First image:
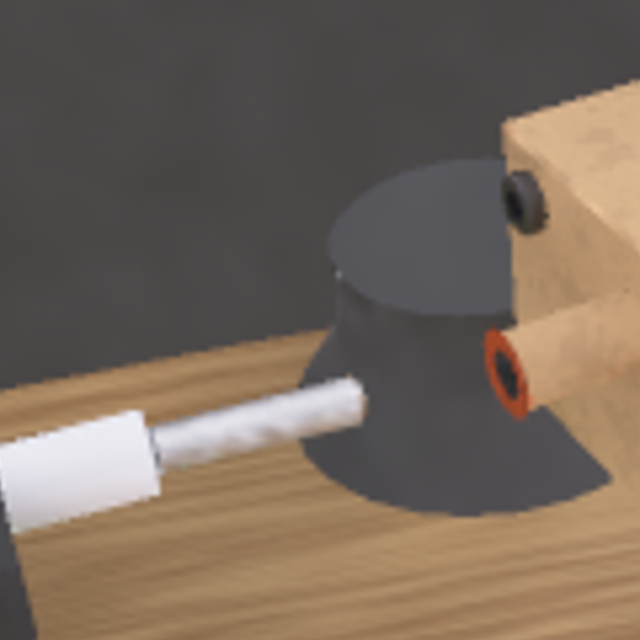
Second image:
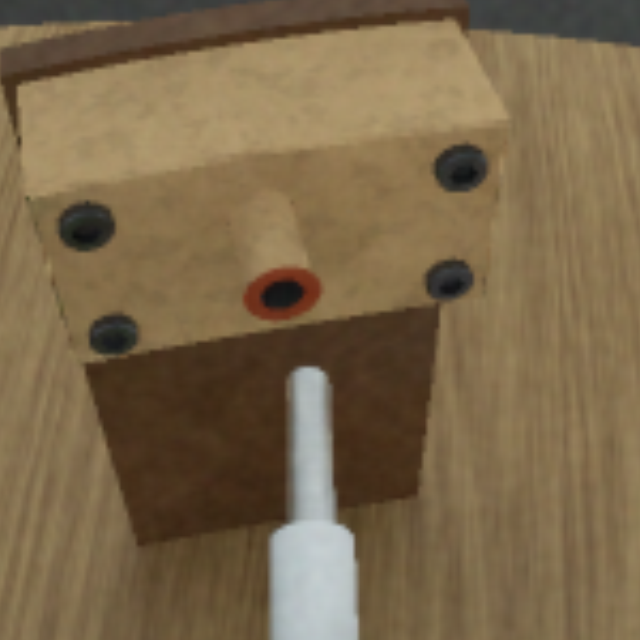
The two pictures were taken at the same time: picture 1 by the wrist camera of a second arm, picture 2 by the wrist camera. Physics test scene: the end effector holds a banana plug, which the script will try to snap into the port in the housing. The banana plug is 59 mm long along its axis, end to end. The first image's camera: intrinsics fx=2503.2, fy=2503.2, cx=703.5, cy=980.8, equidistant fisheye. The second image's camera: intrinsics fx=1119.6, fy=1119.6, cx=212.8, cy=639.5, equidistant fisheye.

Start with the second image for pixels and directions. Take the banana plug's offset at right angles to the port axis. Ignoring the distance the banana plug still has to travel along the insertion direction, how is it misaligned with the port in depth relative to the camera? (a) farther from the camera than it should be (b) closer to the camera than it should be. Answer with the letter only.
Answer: b
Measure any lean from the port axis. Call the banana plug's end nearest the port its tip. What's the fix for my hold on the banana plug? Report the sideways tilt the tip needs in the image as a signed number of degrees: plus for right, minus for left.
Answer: -10°
